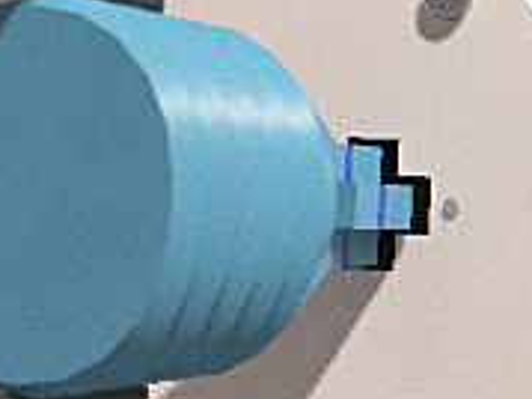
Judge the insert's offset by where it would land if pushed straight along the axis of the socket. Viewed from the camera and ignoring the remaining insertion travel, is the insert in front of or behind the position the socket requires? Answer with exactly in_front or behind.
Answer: behind

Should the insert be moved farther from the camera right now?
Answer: No

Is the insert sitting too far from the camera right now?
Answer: Yes
